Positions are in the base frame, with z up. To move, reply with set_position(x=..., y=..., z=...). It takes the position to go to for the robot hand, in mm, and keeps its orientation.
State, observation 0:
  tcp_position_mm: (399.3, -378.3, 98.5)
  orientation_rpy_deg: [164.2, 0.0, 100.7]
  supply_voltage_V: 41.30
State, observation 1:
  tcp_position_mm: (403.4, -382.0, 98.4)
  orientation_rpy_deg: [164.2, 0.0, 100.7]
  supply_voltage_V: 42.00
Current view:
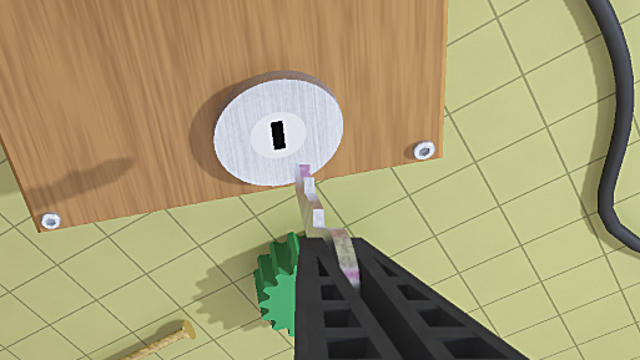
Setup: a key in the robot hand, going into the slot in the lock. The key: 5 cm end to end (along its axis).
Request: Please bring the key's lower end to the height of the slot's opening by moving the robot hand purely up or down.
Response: set_position(x=403.4, y=-382.0, z=77.4)

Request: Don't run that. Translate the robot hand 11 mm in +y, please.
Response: set_position(x=403.4, y=-371.0, z=98.4)

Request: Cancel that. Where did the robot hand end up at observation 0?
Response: (399.3, -378.3, 98.5)
